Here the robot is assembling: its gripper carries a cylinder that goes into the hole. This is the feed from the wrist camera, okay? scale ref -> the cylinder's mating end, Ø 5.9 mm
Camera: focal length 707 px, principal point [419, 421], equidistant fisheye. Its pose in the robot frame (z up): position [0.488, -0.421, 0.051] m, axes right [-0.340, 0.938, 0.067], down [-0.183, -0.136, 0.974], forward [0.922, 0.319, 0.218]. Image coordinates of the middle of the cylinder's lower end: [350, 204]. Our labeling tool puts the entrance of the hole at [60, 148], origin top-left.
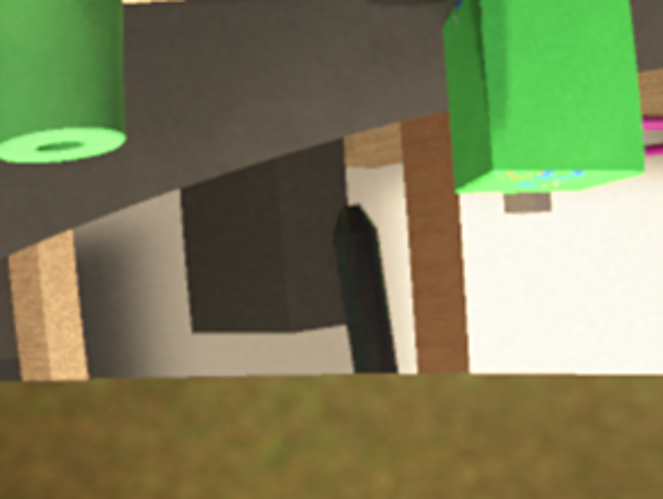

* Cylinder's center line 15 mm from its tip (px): [368, 319]
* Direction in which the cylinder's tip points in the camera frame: [-0.14, -0.94, -0.31]
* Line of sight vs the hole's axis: 78°
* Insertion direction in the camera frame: [-0.07, -0.97, -0.22]
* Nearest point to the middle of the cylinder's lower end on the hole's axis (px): [65, 235]
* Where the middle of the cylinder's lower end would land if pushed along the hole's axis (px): [344, 117]
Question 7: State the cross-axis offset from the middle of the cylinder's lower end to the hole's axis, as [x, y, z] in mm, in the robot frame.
[5.0, -36.3, 0.0]
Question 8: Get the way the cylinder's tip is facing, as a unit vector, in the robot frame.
[-0.06, -0.10, -0.99]
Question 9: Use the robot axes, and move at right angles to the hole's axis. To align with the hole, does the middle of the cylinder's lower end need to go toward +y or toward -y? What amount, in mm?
-y, 36 mm
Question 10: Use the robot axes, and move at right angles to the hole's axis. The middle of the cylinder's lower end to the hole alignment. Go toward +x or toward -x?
+x
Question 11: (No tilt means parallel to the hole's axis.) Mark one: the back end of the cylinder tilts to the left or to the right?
right
